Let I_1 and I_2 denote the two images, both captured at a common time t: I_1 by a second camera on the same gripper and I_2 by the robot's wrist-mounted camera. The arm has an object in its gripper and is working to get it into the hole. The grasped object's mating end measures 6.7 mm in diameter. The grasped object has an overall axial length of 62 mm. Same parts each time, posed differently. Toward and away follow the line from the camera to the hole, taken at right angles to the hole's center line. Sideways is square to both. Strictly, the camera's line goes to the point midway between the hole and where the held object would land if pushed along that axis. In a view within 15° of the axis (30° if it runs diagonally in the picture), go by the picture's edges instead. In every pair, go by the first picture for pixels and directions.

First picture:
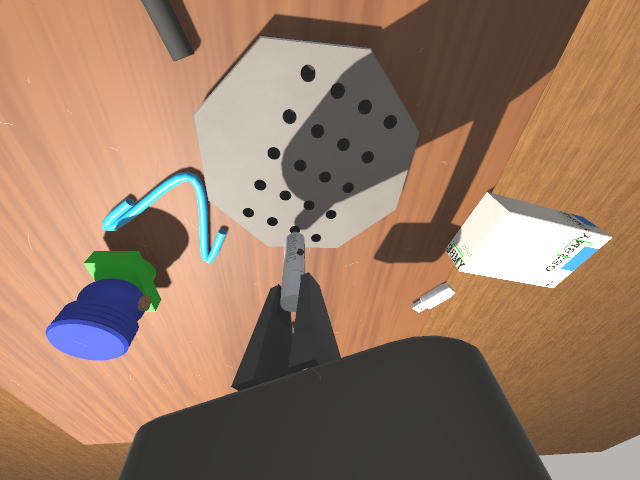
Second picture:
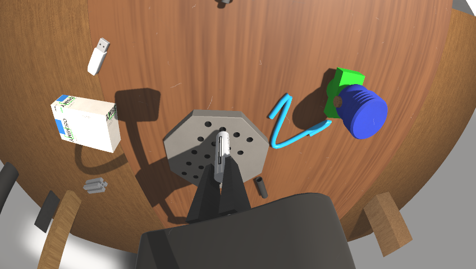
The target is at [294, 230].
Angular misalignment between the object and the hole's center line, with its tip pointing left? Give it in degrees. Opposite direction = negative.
0

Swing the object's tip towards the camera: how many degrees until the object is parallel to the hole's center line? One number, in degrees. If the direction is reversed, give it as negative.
0

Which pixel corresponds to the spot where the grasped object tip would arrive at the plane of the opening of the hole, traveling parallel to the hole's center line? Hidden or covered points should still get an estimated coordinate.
[294, 230]

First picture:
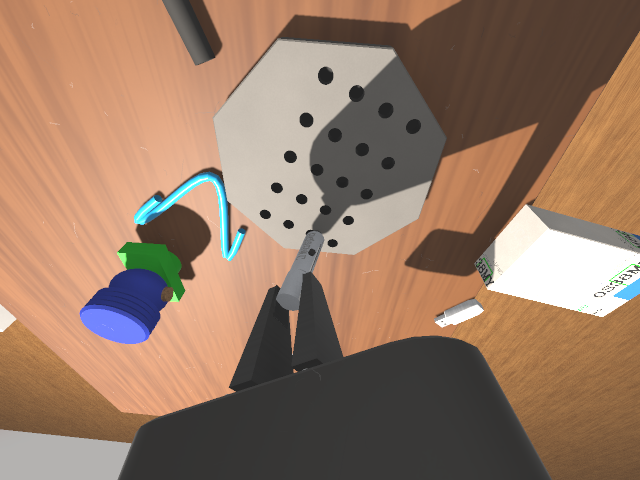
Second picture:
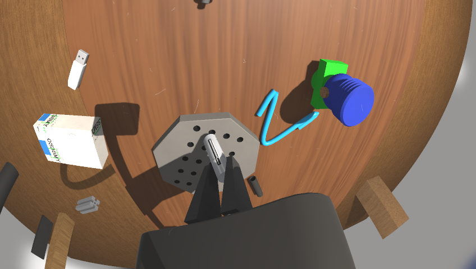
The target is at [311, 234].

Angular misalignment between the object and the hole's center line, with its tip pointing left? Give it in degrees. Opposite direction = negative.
-10

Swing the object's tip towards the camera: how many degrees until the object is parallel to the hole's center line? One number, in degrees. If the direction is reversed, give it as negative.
-2

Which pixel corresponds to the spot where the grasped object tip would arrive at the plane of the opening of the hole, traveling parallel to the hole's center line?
[317, 231]

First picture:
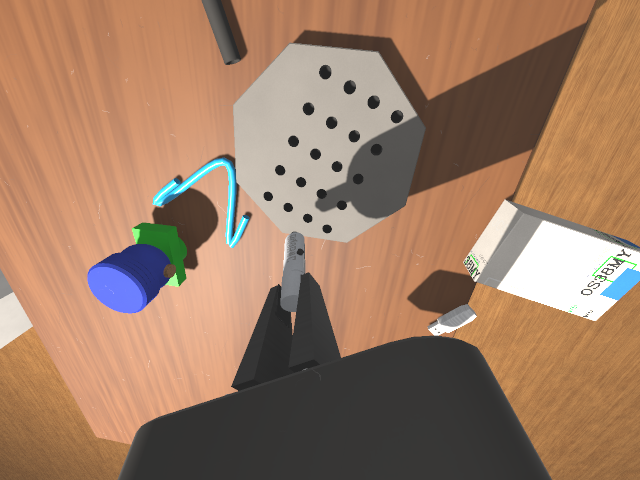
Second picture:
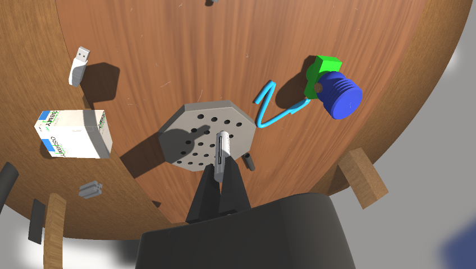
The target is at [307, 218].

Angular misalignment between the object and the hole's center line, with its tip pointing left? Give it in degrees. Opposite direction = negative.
15

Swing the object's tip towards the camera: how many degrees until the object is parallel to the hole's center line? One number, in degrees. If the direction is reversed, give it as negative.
-5

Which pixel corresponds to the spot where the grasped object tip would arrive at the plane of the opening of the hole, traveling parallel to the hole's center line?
[301, 220]

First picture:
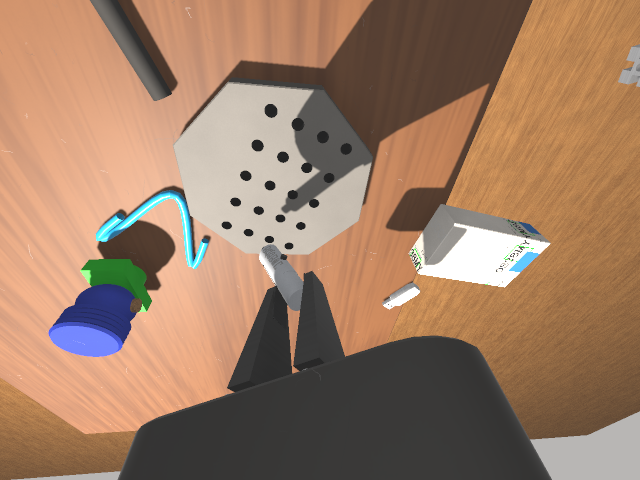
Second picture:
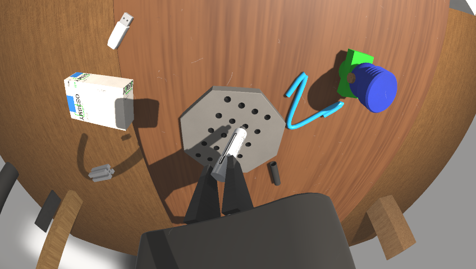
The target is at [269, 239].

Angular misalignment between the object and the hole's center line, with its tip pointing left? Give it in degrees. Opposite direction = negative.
21

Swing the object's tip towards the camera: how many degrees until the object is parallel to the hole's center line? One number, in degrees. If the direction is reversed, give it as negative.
16

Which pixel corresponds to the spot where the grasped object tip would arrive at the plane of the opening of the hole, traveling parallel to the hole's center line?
[268, 227]

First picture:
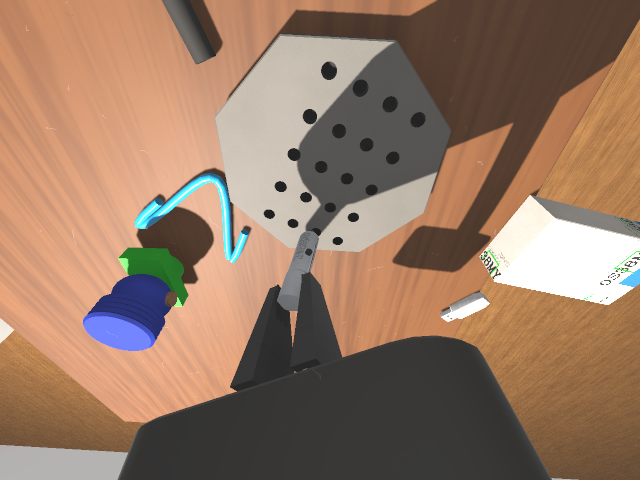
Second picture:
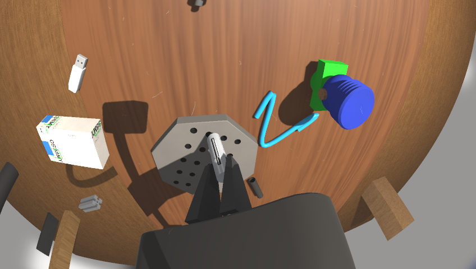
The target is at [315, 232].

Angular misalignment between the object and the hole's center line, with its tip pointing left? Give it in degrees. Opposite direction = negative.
-7

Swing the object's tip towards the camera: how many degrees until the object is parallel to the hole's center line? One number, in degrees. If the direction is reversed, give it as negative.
-1

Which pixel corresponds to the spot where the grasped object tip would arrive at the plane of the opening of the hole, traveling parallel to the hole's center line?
[310, 232]
